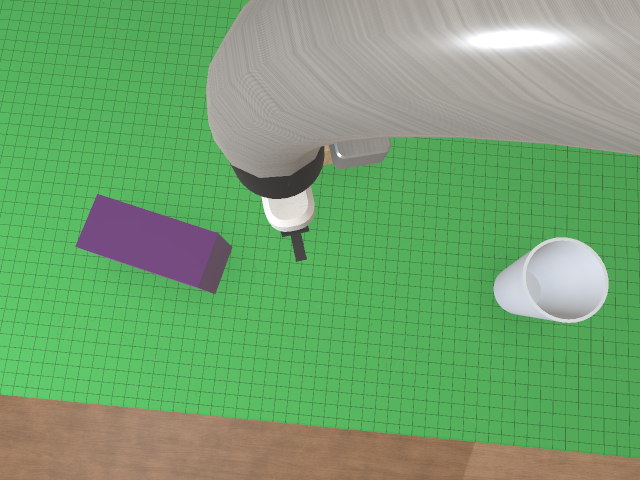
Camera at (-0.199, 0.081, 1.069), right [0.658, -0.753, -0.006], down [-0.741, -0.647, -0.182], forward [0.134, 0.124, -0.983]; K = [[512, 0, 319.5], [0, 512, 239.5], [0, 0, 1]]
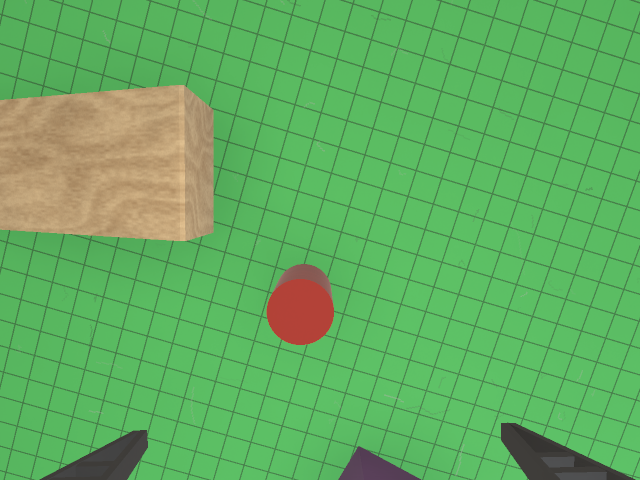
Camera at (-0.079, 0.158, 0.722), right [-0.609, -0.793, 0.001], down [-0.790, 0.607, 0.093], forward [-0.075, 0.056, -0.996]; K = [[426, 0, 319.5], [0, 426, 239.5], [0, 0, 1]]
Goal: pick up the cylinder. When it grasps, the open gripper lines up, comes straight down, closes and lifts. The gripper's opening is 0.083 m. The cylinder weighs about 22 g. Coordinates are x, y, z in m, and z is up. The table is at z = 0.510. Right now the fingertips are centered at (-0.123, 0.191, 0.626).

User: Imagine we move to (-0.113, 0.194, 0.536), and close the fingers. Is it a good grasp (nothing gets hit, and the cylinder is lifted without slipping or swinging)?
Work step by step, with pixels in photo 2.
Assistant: Open fingertips: (207, 312) and (394, 308)
Their height above the table: 0.026 m
Way in: clear.
The fingers overlap it by 0.015 m from their tips.
Width at the pads: 0.027 m
Once gripped, the pads press on it head-on.
Weight: about 22 g
Center of mass: (302, 300), 0.003 m horizontally from the middle of where it's gripped
The pads can hold that.
Answer: Yes.

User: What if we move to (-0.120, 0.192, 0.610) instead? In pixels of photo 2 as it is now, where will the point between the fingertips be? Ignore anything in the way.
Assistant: (311, 394)

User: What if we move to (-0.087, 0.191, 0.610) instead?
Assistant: (241, 299)
